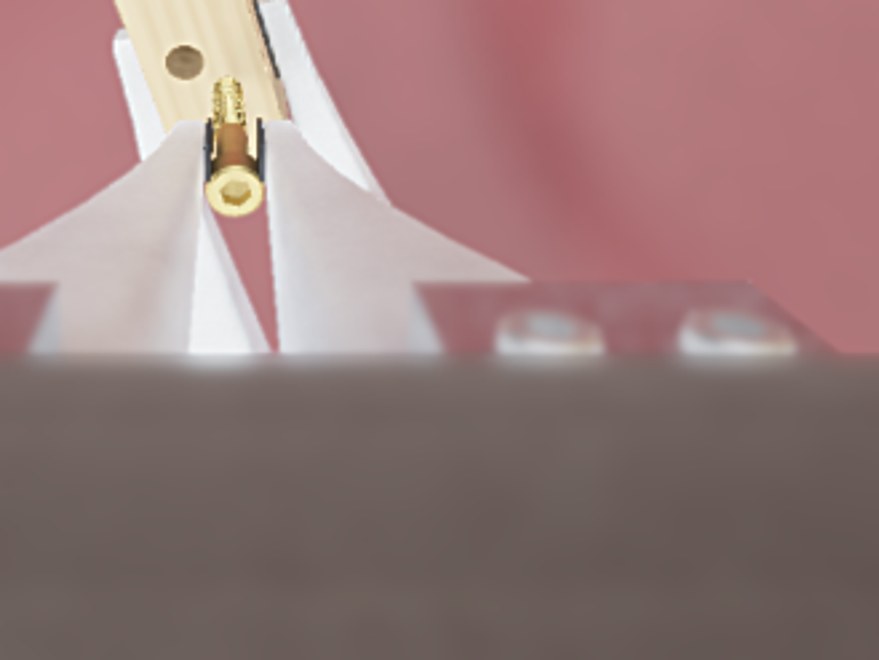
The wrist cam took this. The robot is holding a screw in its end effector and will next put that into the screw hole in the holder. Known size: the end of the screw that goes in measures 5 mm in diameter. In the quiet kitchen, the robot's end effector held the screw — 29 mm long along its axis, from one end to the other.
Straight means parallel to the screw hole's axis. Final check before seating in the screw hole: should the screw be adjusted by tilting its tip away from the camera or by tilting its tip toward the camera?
It should be adjusted by tilting its tip 2° toward the camera.

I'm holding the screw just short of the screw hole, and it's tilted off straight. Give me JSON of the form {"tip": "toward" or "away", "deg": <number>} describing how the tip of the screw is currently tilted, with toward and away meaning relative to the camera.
{"tip": "away", "deg": 2}

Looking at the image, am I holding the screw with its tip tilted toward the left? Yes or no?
Yes

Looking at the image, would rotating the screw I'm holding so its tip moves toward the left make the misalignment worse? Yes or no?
Yes

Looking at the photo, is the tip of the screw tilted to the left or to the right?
To the left.

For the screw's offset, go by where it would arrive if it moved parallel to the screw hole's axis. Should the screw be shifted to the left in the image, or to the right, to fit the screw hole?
It should be shifted to the left.

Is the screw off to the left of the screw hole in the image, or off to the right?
It's off to the right.
